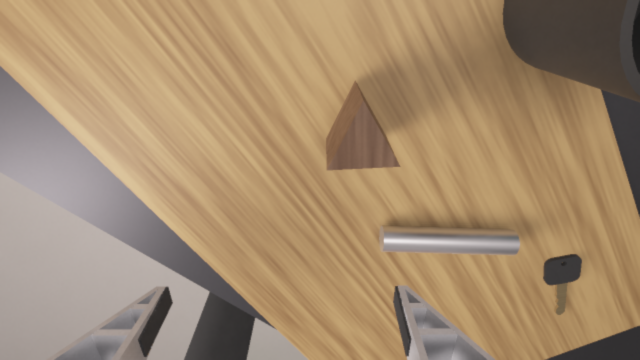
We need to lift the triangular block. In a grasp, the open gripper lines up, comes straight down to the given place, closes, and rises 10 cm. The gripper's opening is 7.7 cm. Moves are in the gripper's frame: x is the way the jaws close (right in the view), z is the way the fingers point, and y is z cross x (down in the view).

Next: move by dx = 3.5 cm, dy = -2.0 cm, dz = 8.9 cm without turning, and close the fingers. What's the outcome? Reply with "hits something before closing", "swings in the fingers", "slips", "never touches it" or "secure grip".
secure grip

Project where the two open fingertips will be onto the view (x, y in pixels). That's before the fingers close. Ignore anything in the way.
(289, 144) and (431, 143)

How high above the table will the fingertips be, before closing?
1.6 cm

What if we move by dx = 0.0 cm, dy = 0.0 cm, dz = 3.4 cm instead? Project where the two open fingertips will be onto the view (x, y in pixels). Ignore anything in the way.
(200, 235) and (379, 234)

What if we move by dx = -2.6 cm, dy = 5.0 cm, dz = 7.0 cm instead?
(188, 267) and (319, 267)

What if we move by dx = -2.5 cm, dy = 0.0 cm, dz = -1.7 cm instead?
(69, 335) and (321, 335)

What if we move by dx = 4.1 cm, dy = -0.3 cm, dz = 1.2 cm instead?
(292, 263) and (501, 263)
